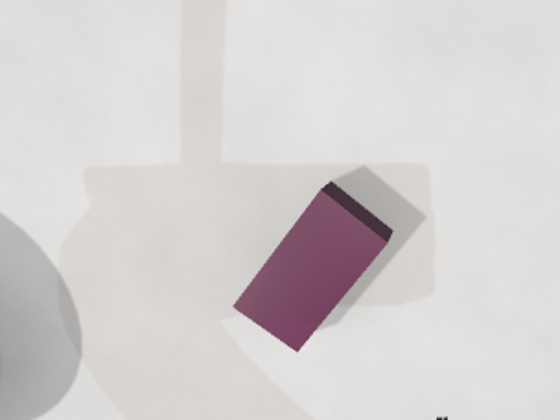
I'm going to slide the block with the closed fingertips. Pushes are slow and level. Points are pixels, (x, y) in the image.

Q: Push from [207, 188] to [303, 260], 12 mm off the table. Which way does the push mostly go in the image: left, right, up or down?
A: right

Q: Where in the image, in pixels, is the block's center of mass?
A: [314, 268]

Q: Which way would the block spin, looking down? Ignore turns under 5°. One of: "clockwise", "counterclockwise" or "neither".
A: neither
